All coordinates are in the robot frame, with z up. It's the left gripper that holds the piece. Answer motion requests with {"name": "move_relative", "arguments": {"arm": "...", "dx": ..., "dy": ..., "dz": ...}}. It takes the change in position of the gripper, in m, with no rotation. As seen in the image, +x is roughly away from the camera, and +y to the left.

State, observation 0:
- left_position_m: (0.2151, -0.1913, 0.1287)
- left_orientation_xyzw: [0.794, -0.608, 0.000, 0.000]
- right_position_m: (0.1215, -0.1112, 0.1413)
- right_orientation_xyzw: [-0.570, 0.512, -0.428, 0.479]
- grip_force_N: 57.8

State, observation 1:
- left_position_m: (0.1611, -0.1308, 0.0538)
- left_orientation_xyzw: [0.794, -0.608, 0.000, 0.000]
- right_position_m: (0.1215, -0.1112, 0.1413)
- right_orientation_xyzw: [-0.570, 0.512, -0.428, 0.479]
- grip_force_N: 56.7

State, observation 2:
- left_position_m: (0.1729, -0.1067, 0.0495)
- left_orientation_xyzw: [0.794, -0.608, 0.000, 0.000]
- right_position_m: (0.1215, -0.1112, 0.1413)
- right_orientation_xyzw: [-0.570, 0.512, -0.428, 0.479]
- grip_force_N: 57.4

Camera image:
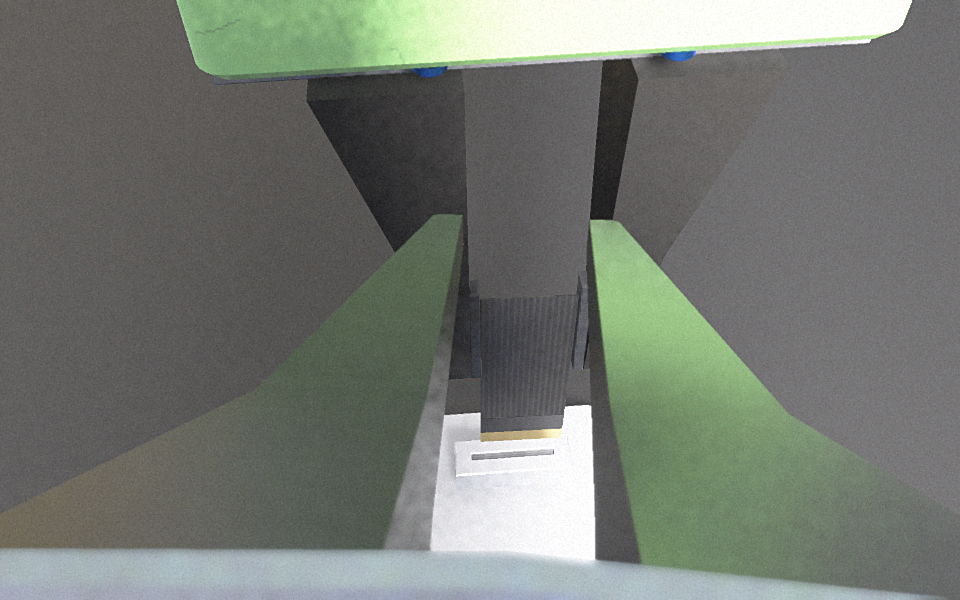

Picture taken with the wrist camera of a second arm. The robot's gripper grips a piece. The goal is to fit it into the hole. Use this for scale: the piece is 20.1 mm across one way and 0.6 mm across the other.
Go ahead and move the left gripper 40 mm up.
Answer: {"name": "move_relative", "arguments": {"arm": "left", "dx": 0.0000, "dy": 0.0000, "dz": 0.0400}}
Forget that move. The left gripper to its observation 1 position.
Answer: {"name": "move_relative", "arguments": {"arm": "left", "dx": -0.0118, "dy": -0.0241, "dz": 0.0043}}
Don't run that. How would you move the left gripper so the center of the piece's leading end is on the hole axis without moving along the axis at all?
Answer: {"name": "move_relative", "arguments": {"arm": "left", "dx": 0.0006, "dy": 0.0020, "dz": 0.0000}}
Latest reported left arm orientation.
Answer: [0.794, -0.608, 0.000, 0.000]
